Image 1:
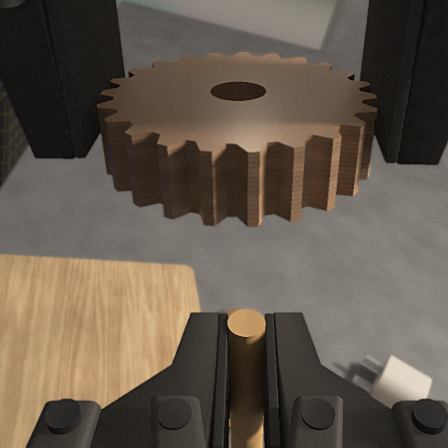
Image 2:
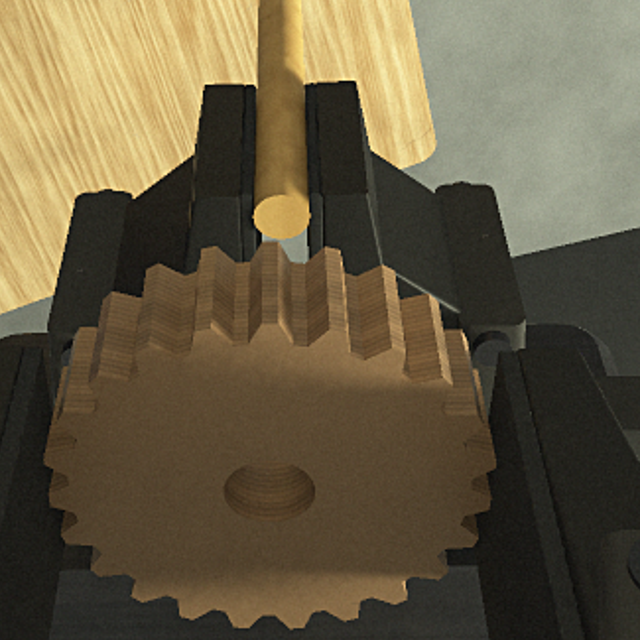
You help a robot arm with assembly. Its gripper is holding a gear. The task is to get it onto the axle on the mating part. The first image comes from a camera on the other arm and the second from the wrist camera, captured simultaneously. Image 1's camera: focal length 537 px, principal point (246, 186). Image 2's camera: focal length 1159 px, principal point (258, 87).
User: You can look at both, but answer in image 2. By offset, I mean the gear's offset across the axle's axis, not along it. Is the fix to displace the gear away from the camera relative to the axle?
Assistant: Yes
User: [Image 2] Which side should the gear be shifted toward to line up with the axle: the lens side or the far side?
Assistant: the far side
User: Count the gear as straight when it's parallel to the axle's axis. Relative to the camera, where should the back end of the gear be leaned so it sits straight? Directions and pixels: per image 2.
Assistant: Away from the camera
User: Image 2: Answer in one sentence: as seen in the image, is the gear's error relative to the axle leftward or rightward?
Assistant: Its error is leftward.
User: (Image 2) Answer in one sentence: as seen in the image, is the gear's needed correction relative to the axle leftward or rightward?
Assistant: Its needed correction is rightward.
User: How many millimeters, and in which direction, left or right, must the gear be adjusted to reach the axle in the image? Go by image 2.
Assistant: 1 mm, right
